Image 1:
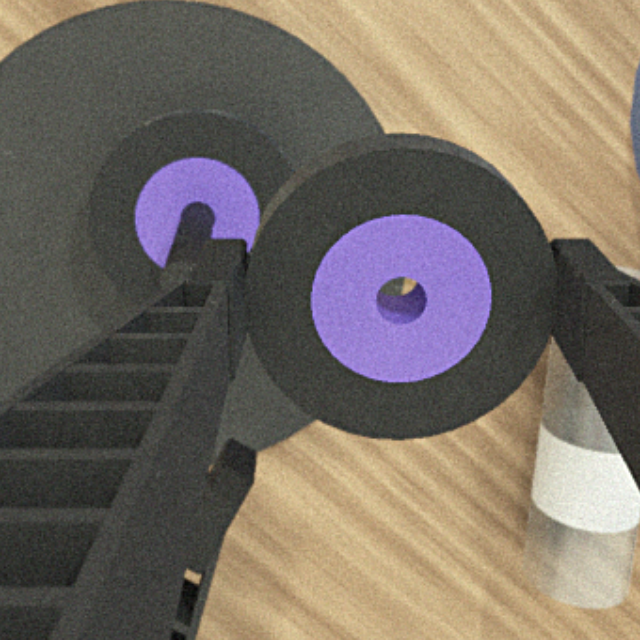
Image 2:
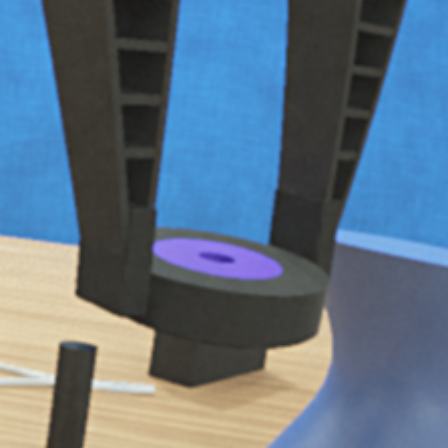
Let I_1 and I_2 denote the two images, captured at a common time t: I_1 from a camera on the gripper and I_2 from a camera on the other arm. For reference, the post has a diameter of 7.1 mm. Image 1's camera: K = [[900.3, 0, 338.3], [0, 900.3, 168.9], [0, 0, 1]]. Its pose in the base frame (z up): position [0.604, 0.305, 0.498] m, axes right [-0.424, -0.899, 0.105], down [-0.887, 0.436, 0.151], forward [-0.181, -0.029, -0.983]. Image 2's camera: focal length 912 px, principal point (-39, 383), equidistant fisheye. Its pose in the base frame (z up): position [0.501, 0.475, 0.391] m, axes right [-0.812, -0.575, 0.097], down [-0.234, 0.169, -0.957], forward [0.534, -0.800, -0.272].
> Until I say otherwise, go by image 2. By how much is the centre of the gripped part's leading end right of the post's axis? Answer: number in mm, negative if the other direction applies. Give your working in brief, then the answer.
Leading end at (208, 307), post at (78, 345)
Gap along the axis ≈ 6.3 mm
Pushed straight on, it lands at (203, 337)
Its miss has a component of 122.4 px right
Scale that way ≈ 5.22 px/mm
Offset = 122.4 / 5.22 = 23.4 mm
Final answer: 23.4
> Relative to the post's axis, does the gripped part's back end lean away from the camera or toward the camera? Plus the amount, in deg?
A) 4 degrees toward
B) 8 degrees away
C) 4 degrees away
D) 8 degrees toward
D
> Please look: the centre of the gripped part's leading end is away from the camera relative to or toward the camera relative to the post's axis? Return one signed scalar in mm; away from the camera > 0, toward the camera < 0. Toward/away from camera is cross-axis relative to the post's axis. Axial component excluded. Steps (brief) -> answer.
Image 2: leading end at (208, 307), post at (78, 345)
Image 1: leading end at (395, 274), post at (182, 282)
Let g be the gap along the axis, d the offset away from image 2's camera, and s the offset to the right in image 2
s ≈ 23.5 mm
In image 2 it looks 11.0 mm out along the axis: 0.98 g + 0.22 d - 0.02 s = 11.0
In image 1 it looks -8.3 mm out along the axis: 0.28 g - 0.85 d + 0.45 s = -8.3
Solving: g = 6.3 mm, d = 24.3 mm
Final answer: 24.3
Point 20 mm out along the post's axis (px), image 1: (173, 321)
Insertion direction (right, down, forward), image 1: [-0.10, -0.15, 0.98]
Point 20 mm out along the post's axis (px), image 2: (92, 234)
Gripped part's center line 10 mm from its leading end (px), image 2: (216, 260)
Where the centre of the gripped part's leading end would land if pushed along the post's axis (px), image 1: (389, 263)
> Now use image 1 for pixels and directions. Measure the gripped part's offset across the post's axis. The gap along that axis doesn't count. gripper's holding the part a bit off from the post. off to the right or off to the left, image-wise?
to the right
